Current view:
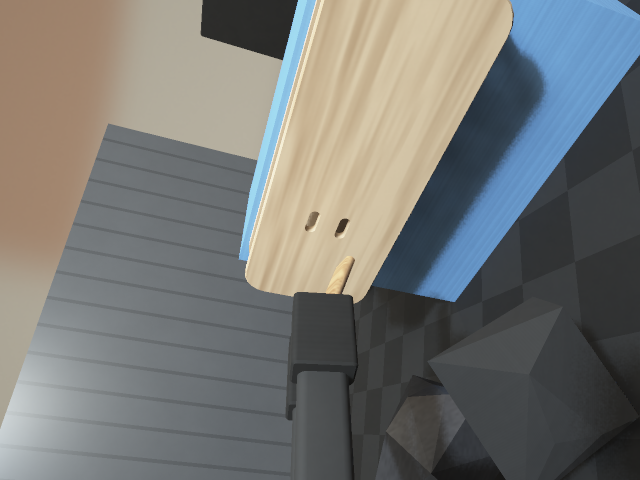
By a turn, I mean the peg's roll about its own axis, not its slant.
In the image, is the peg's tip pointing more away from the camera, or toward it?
away

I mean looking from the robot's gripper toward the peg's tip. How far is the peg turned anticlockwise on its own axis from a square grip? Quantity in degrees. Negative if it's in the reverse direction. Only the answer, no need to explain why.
-24
